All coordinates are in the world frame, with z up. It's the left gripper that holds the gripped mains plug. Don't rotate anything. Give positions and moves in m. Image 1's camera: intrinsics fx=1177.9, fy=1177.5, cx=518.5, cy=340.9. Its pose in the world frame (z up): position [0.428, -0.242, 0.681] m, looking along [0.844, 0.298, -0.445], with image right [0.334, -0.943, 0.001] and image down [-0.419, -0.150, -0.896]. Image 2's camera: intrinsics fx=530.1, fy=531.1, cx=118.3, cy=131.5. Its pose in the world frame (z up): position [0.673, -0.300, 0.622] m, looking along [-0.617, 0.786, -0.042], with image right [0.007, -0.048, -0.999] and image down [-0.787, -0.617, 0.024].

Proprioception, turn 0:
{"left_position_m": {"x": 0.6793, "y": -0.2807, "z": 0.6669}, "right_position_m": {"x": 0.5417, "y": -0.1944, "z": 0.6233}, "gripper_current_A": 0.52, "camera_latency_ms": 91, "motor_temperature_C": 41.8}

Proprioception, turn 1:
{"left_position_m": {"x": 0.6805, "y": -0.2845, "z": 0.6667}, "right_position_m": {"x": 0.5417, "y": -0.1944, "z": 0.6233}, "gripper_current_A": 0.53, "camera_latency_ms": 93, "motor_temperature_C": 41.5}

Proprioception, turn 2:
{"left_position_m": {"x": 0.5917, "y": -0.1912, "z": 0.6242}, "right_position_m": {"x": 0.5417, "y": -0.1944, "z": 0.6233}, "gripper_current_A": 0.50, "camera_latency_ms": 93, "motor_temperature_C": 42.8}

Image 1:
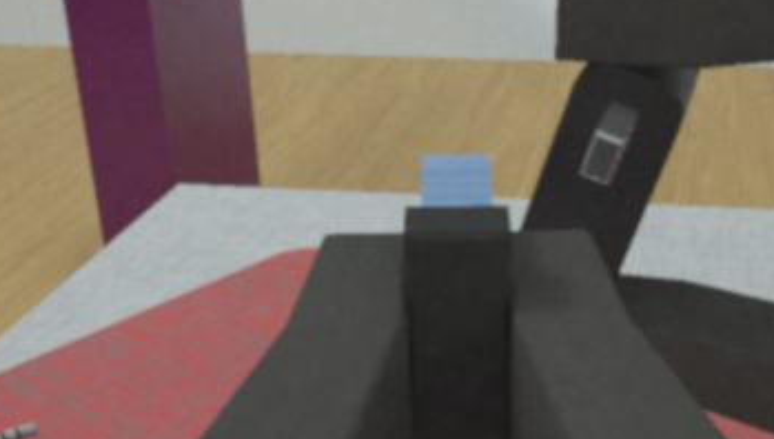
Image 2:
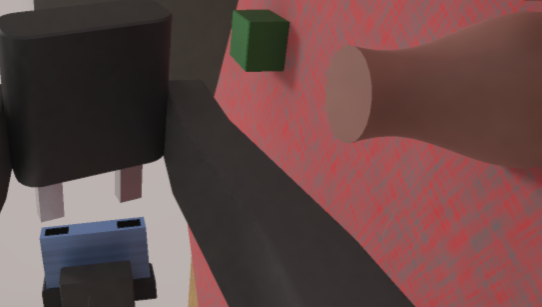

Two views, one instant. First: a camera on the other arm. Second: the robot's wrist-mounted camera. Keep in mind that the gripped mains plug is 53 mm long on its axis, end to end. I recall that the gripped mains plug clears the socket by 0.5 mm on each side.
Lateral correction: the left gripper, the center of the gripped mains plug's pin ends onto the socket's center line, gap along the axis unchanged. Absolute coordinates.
{"x": 0.5858, "y": -0.1771, "z": 0.6249}

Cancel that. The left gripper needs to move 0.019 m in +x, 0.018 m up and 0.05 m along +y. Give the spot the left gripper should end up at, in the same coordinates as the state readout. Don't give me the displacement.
{"x": 0.6107, "y": -0.1412, "z": 0.6422}

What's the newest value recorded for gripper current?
0.50 A
